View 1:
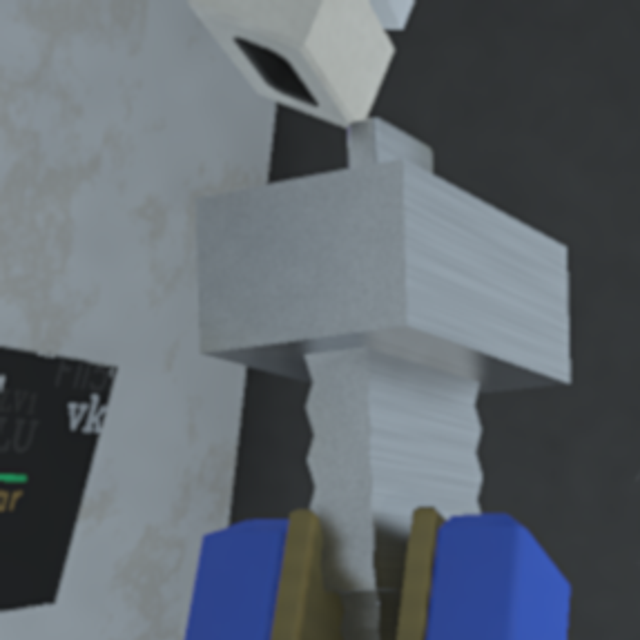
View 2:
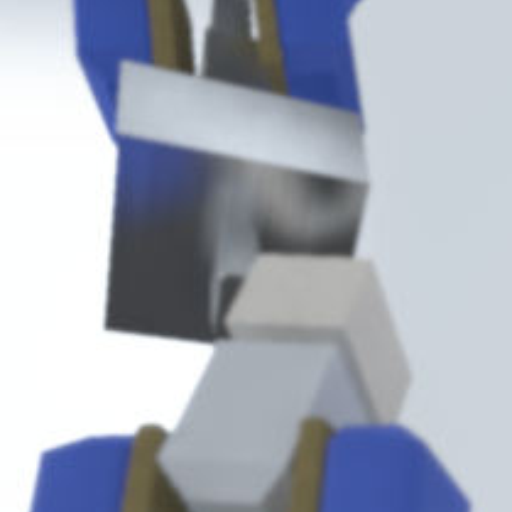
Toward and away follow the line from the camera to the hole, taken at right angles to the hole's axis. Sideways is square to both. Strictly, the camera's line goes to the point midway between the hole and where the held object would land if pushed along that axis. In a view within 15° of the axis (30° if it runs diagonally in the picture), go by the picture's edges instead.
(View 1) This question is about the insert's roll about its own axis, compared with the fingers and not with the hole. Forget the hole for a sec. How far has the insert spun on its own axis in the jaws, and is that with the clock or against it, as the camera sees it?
17.8 degrees against the clock

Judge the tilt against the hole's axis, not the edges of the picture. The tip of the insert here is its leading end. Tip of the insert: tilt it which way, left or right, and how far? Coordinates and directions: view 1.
20.2° to the right

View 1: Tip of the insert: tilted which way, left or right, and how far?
20.2° to the left

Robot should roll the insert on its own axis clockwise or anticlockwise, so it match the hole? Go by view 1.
clockwise

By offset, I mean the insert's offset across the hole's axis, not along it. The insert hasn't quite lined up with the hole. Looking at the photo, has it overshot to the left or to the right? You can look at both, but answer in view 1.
It has overshot to the right.

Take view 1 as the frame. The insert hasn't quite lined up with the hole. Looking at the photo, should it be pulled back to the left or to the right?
It should be pulled back to the left.
